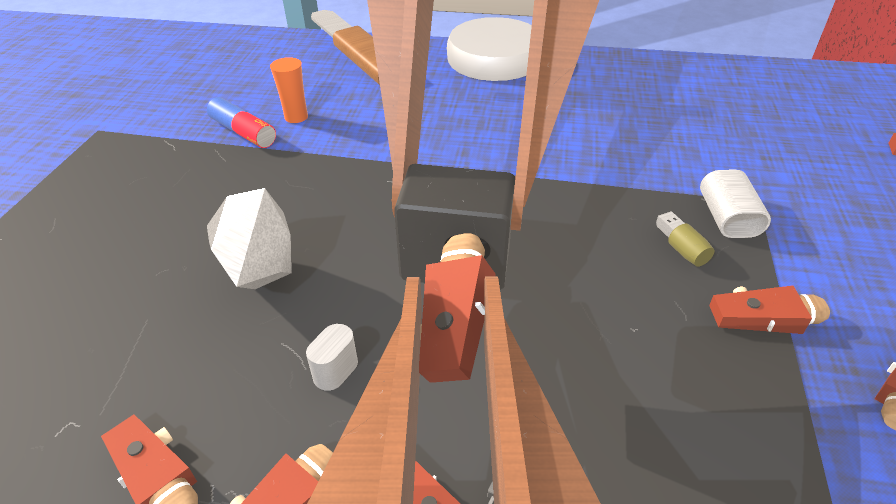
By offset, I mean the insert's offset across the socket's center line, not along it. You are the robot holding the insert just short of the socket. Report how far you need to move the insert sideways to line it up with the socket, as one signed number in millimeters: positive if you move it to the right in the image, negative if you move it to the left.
+1 mm
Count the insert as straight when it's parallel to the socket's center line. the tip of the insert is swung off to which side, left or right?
left
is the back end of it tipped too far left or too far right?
right
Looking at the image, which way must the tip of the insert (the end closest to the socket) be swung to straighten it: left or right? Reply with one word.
right
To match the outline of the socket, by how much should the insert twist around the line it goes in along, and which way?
Clockwise, 25°.
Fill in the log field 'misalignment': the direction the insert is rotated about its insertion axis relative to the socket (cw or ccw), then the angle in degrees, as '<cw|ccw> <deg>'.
ccw 25
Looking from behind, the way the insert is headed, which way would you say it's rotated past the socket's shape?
Counterclockwise.
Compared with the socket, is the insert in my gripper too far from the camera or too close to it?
It's too close to the camera.
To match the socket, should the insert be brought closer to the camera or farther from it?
Farther
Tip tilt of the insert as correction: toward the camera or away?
As correction, the tip should be tilted 10° away from the camera.
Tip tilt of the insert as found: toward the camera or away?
As found, the tip is tilted 10° toward the camera.
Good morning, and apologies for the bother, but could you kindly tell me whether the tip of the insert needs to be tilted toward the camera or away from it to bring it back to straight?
Away
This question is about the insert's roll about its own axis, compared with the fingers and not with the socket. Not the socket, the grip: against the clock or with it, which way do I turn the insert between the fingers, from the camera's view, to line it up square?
with
